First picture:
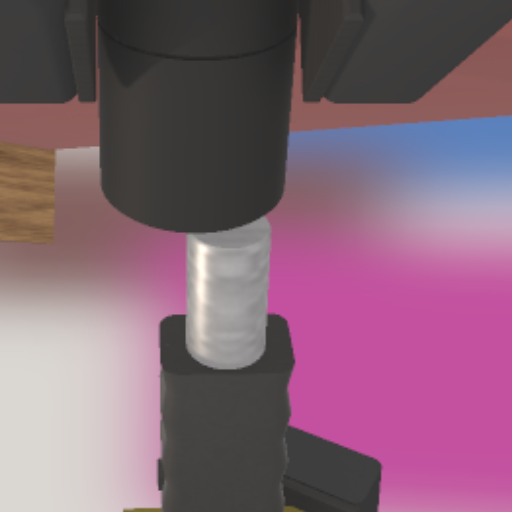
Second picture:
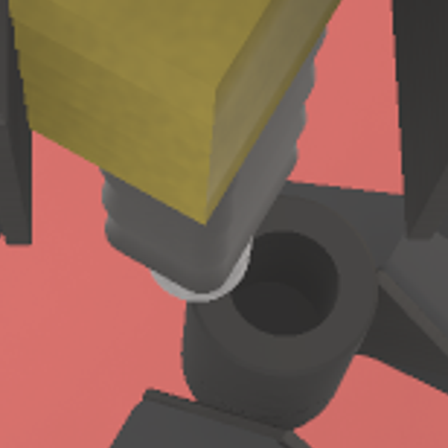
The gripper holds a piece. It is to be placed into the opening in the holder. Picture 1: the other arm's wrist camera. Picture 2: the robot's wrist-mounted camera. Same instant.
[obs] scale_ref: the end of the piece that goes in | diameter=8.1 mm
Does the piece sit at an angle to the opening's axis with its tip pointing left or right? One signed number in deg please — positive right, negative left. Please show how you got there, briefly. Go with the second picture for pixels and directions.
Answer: Tip at x=197, y=253
30 mm back along its center line: x=208, y=104
If it were straight, that would be at x=215, y=98
The difference has a component of 5.7 px left
At about 16.57 px/mm, that's 5.7 / 16.57 = 0.3 mm
Its rear end leans asin(0.3 / 30) = 1° that way, so its tip points right
Answer: 1

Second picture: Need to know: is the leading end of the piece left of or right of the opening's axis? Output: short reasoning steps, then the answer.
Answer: Tip at x=197, y=253, opening at x=284, y=283
Gap along the axis ≈ 8.5 mm
Pushed straight in, it lands at x=193, y=285
Its miss has a component of 88.1 px left
Scale that way ≈ 12.08 px/mm
Offset = 88.1 / 12.08 = 7.3 mm
Answer: left

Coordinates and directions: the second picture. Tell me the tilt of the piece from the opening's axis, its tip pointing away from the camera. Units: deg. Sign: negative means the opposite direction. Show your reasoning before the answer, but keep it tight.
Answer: Tip at x=197, y=253
30 mm back along its center line: x=208, y=104
If it were straight, that would be at x=215, y=98
The difference has a component of 7.5 px closer to the camera
At about 15.32 px/mm, that's 7.5 / 15.32 = 0.5 mm
Its rear end leans asin(0.5 / 30) = 1° that way, so its tip points farther from the camera
Answer: 1
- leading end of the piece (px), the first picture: x=228, y=225
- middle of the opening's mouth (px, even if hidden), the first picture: x=192, y=184
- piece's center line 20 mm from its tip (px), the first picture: x=224, y=383
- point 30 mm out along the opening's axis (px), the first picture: x=184, y=439
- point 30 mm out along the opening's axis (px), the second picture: x=324, y=147
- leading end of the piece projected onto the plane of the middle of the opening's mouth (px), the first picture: x=232, y=147

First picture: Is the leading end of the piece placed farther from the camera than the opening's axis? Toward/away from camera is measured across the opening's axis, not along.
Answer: yes

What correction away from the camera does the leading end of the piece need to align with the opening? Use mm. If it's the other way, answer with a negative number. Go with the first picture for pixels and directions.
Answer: -6.7

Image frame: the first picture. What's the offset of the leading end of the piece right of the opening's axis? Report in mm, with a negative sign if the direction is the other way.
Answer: 3.5

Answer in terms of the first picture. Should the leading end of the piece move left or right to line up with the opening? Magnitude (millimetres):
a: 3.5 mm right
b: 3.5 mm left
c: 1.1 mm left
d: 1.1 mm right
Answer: b
